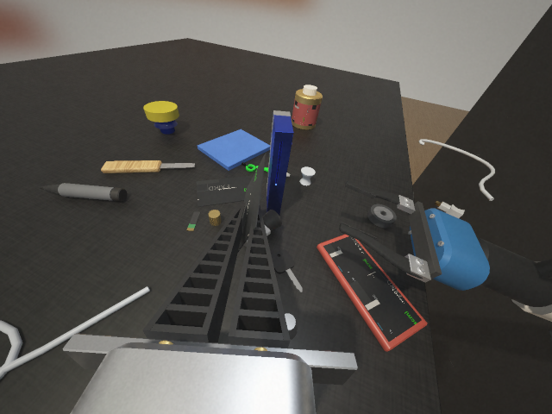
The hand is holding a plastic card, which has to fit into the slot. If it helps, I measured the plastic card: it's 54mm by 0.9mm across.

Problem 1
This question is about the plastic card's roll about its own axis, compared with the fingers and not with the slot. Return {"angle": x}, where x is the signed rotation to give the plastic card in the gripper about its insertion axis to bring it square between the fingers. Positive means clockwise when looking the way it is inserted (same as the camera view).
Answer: {"angle": -20}
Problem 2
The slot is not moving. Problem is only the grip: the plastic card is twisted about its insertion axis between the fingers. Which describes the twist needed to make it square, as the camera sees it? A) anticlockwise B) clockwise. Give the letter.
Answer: A
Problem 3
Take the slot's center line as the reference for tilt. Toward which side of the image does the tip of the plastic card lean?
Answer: Right
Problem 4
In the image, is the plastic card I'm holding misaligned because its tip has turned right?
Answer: Yes
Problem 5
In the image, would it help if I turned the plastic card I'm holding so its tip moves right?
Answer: No
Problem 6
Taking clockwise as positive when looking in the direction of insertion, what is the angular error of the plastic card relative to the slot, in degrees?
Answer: 20°
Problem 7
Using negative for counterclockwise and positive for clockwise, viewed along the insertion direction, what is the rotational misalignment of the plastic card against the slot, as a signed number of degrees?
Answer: +20°
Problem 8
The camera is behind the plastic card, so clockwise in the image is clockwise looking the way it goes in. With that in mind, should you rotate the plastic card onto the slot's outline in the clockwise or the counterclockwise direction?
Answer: Rotate it in the counterclockwise direction.
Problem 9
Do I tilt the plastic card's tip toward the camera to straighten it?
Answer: No.
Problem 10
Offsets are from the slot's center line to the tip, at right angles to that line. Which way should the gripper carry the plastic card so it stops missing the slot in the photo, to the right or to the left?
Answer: It should carry it to the right.
